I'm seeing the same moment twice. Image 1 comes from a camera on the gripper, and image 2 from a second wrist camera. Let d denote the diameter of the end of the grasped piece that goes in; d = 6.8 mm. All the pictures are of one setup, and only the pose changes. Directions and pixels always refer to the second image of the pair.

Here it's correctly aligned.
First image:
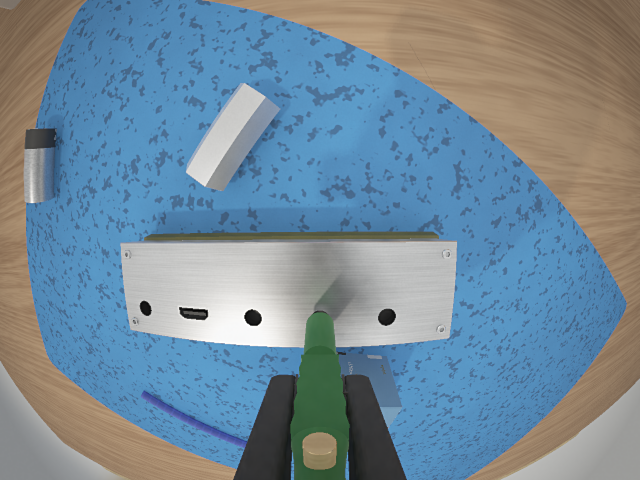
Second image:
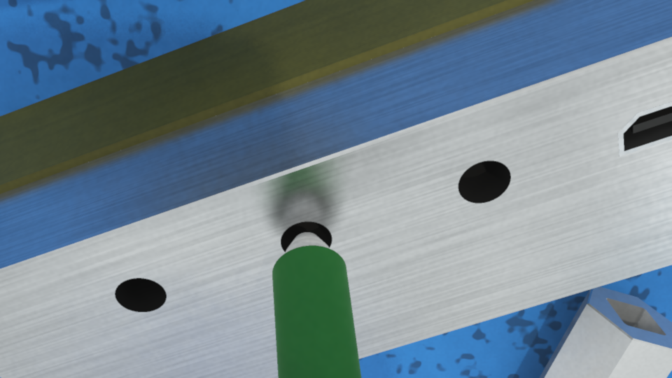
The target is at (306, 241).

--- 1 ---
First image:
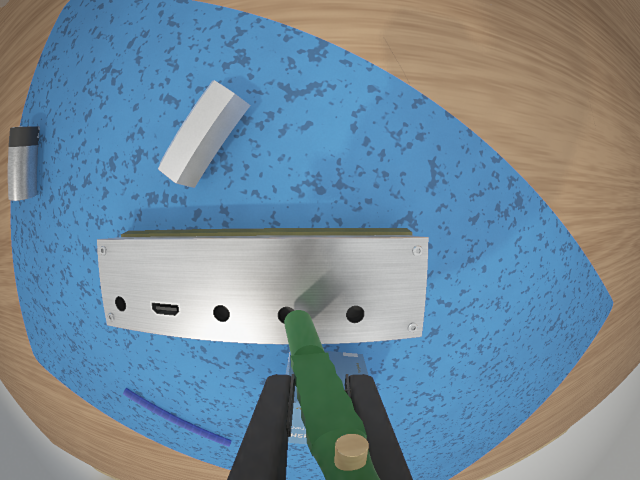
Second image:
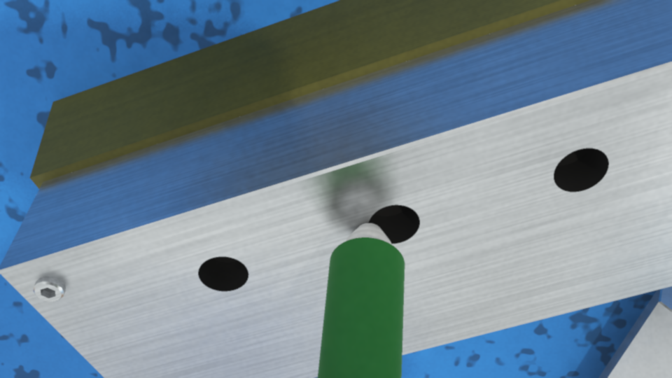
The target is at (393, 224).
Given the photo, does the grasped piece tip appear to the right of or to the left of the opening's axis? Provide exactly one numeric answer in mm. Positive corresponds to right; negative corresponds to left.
-3.8

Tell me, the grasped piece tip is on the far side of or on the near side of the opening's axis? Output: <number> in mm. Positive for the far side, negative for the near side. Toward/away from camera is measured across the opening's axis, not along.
0.3
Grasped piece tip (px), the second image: (369, 232)
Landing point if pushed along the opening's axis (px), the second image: (368, 230)
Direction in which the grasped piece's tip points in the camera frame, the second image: [0.09, -0.64, 0.77]
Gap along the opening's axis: 0.4 mm

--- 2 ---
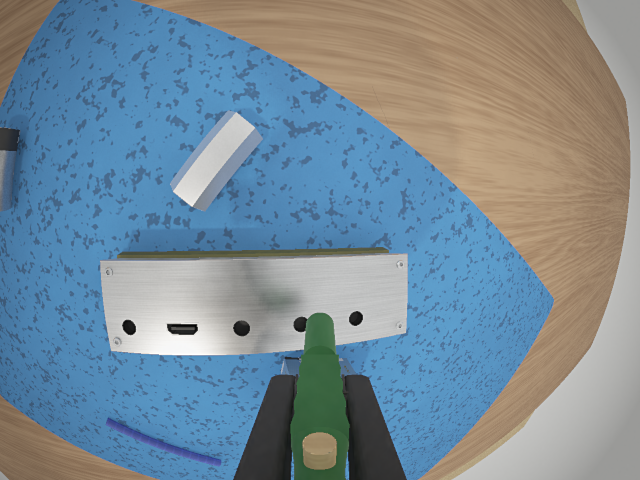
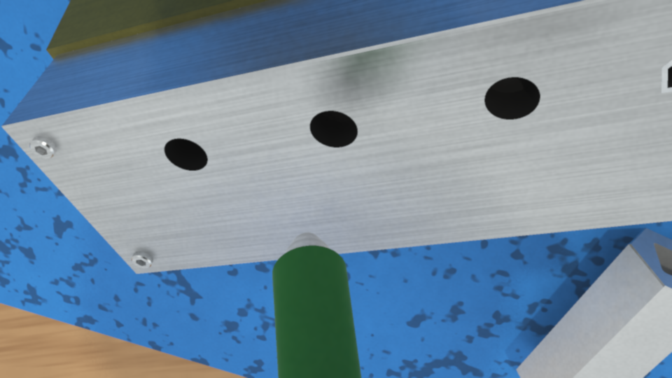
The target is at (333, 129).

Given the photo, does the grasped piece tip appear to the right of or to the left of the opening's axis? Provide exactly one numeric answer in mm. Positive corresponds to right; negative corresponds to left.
-0.3

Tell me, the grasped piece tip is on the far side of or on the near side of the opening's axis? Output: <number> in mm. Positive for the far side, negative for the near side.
7.9

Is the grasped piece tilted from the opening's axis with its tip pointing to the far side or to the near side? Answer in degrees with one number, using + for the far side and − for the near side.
12
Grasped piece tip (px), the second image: (306, 241)
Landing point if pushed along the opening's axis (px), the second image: (324, 163)
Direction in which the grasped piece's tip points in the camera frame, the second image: [-0.10, -0.61, 0.79]
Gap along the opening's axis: 16.7 mm

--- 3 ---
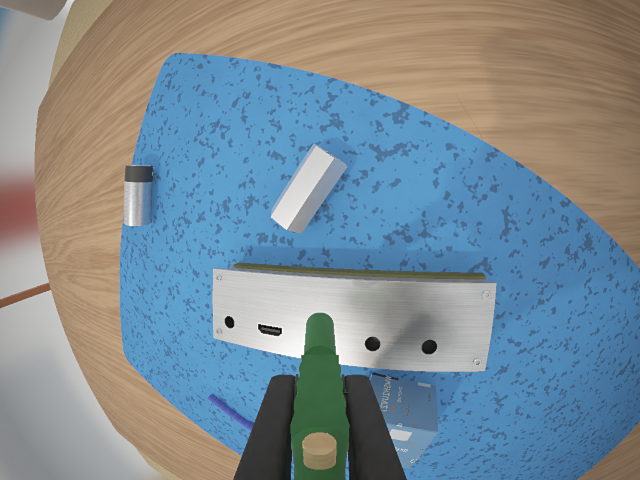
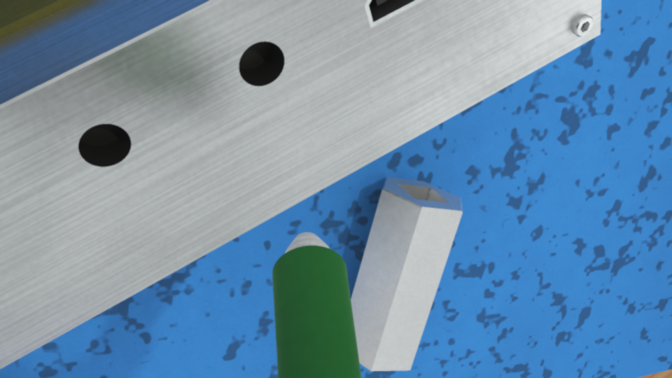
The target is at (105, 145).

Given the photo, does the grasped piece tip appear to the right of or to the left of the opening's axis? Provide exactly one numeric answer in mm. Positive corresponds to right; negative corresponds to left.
20.7

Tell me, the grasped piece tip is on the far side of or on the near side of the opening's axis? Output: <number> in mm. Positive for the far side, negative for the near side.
14.2

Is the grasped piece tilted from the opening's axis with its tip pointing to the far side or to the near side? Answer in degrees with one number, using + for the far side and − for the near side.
5
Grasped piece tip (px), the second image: (306, 241)
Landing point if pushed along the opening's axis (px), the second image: (254, 158)
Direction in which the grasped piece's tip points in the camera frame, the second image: [-0.10, -0.61, 0.79]
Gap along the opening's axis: 23.4 mm

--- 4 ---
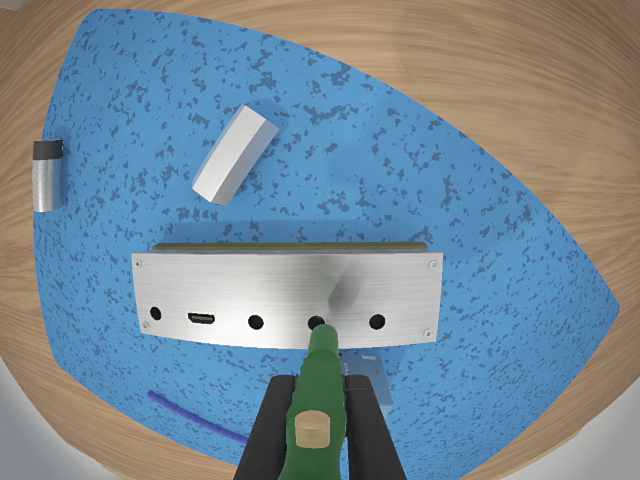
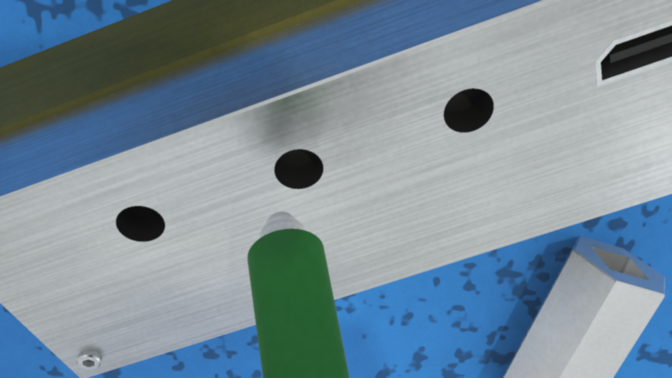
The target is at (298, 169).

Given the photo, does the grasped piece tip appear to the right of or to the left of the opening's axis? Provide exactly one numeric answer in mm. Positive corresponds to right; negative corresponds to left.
-3.3

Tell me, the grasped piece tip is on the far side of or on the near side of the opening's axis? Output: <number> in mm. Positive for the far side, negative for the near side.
1.1

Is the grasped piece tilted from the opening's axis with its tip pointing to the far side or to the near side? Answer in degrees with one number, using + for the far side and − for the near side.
-6
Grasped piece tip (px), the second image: (280, 220)
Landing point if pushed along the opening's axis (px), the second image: (278, 177)
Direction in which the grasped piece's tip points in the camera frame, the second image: [-0.18, -0.69, 0.70]
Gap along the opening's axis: 10.5 mm

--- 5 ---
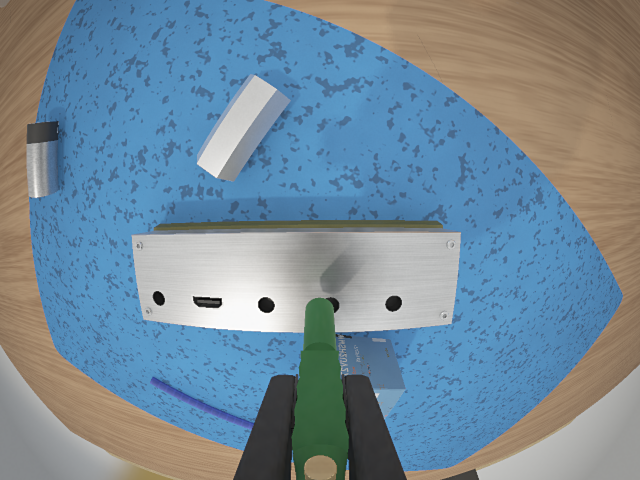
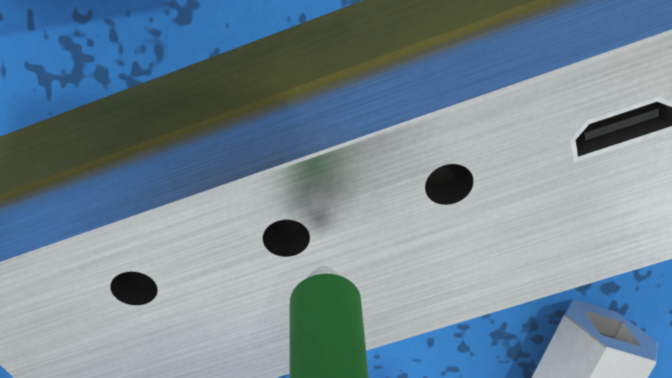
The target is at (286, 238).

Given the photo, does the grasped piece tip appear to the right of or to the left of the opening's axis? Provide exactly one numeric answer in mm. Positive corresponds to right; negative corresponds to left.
5.6

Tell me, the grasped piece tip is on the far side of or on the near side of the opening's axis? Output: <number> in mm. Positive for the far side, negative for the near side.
2.3

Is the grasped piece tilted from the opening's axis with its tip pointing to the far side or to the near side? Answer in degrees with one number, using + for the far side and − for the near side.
5
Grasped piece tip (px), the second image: (324, 275)
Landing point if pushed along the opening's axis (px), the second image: (321, 247)
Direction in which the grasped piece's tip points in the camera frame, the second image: [-0.05, -0.48, 0.88]
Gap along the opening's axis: 6.9 mm
